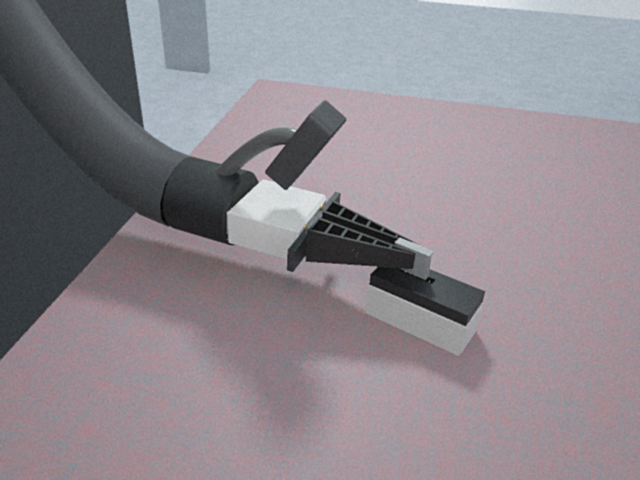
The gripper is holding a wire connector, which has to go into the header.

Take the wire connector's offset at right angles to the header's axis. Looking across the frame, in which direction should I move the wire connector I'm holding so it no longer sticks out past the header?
To the right.

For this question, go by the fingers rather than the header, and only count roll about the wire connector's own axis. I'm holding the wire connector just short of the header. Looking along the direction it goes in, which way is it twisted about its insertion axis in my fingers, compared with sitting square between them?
Clockwise

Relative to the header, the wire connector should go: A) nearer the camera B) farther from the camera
A
